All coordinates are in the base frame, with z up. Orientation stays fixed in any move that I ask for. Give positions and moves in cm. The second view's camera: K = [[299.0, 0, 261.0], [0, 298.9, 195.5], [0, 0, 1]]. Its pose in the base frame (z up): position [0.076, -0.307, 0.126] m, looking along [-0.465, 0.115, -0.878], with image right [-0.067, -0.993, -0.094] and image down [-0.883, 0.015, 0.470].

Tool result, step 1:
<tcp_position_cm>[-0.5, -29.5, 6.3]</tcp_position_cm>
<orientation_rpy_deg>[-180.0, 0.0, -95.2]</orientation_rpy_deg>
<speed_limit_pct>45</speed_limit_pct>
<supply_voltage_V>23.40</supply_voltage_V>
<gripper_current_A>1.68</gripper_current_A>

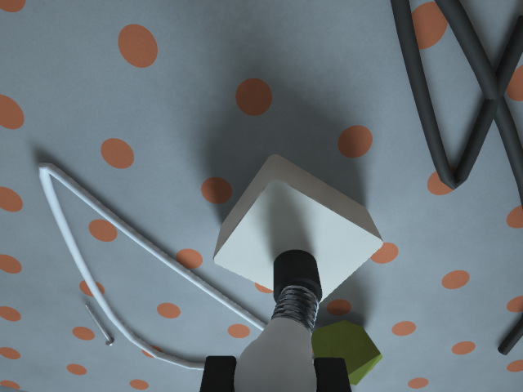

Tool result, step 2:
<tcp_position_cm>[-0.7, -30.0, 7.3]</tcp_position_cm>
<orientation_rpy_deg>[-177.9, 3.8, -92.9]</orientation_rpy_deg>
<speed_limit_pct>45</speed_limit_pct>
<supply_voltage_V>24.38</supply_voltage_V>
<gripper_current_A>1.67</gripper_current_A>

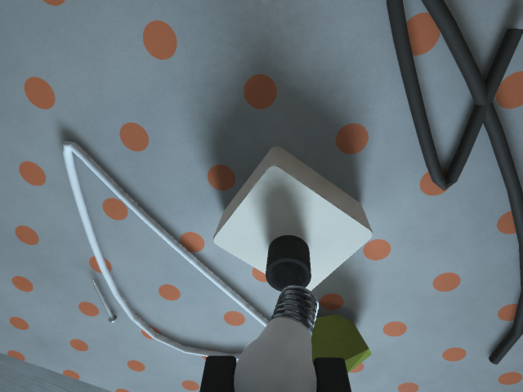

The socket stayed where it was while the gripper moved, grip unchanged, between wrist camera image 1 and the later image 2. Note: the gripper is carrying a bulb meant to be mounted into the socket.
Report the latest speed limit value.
45%
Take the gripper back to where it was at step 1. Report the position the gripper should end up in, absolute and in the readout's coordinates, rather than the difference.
[-0.5, -29.5, 6.3]
